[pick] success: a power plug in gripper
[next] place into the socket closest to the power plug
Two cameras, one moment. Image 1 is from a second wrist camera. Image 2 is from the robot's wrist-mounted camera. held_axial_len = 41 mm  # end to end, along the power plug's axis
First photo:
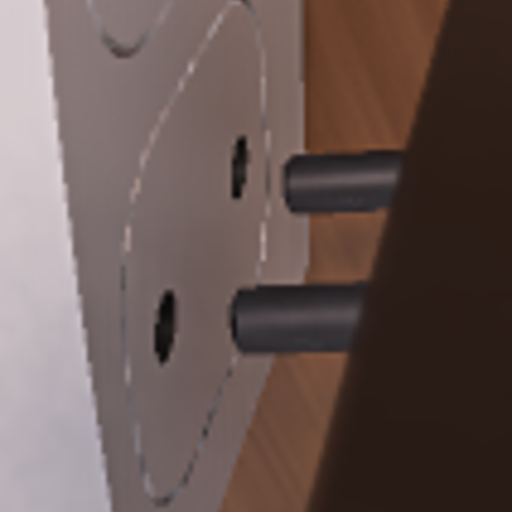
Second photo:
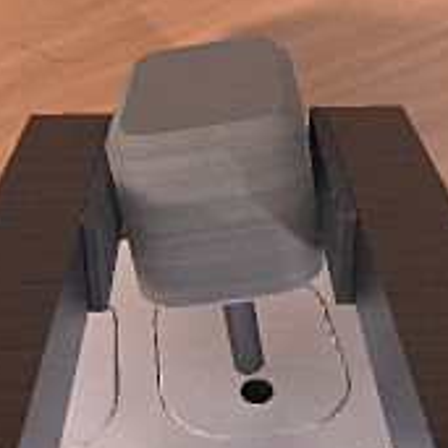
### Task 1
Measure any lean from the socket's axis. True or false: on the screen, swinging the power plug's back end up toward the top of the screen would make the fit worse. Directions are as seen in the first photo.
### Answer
True
